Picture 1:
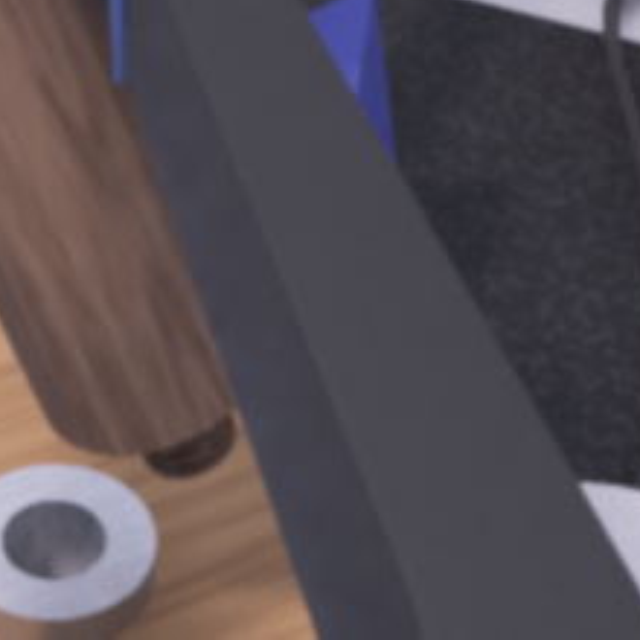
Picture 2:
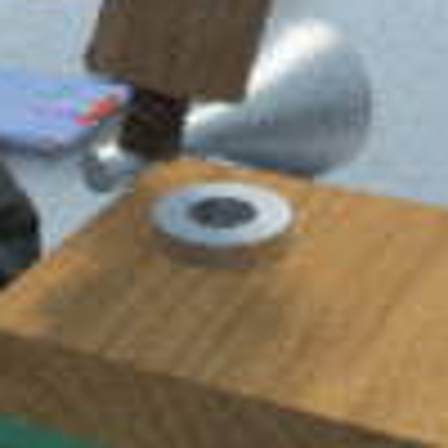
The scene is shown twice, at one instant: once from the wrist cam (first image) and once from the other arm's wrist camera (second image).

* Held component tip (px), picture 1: [191, 444]
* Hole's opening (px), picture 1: [53, 539]
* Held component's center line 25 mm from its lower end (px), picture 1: [106, 258]
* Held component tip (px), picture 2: [145, 154]
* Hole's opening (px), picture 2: [222, 212]
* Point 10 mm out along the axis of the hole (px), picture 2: [222, 152]
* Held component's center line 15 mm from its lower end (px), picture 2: [172, 54]
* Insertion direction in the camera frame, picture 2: [0.02, 0.93, 0.36]
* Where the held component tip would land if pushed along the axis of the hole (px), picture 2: [147, 236]
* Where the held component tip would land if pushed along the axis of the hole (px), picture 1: [189, 542]

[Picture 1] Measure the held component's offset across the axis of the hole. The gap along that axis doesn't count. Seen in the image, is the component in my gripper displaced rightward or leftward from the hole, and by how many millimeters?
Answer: Rightward, 13.9 mm

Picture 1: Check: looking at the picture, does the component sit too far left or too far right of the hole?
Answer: Too far right

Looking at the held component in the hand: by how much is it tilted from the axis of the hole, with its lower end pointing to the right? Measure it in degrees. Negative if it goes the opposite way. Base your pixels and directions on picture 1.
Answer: 20

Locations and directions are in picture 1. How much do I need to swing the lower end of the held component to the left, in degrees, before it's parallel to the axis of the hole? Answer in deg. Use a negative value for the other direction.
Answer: 20

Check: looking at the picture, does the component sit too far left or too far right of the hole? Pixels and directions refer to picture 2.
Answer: Too far left
